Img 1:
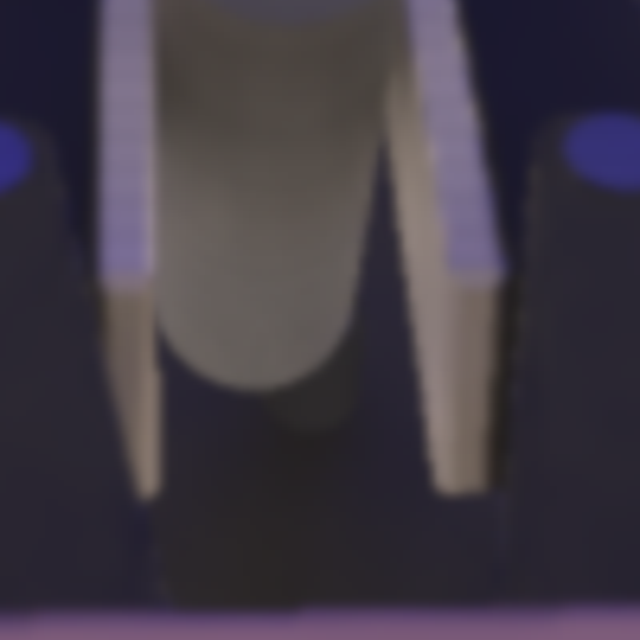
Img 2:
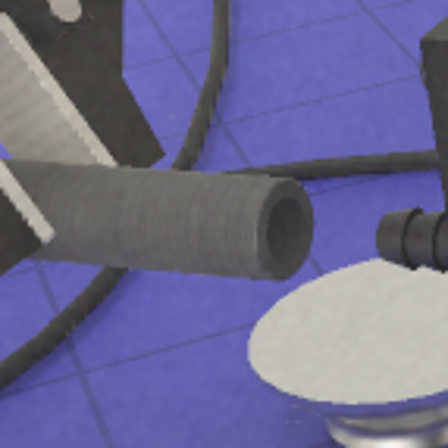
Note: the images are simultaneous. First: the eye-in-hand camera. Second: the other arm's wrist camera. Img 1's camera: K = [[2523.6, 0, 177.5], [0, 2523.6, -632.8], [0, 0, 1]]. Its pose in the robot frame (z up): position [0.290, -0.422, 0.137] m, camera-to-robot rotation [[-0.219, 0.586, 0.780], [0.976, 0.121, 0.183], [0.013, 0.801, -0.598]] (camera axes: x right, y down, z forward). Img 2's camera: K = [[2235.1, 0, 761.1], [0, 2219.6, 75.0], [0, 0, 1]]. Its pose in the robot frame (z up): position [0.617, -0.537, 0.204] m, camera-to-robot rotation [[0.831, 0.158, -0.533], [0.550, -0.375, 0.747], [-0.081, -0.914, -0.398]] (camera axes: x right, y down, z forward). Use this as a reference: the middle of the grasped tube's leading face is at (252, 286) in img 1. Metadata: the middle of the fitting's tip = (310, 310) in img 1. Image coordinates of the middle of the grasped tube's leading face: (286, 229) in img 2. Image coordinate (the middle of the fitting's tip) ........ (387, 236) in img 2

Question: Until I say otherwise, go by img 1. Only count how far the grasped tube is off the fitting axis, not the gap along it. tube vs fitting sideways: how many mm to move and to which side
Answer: 3.5 mm, right
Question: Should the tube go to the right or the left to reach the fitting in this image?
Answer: The right
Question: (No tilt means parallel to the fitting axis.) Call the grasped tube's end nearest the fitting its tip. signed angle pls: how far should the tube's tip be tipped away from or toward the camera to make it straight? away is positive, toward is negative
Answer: +2°
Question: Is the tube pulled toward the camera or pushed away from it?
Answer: pulled
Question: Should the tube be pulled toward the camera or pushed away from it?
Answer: pushed
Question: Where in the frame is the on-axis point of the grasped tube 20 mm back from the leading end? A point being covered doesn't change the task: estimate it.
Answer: (263, 158)
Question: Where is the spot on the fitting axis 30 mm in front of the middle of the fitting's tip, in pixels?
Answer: (311, 145)
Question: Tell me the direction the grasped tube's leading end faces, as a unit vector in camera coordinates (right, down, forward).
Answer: [-0.01, 0.63, 0.78]
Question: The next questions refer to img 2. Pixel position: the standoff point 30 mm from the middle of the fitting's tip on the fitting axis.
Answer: (161, 216)
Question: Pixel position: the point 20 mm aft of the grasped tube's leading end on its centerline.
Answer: (142, 218)
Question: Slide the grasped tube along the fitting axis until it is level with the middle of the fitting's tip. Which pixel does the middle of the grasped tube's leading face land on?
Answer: (371, 237)
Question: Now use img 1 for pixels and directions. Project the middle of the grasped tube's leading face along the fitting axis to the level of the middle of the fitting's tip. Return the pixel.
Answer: (255, 339)
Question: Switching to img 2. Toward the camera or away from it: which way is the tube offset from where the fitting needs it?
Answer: Toward
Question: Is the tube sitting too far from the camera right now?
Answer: No
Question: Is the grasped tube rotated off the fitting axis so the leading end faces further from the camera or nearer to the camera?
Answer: Nearer
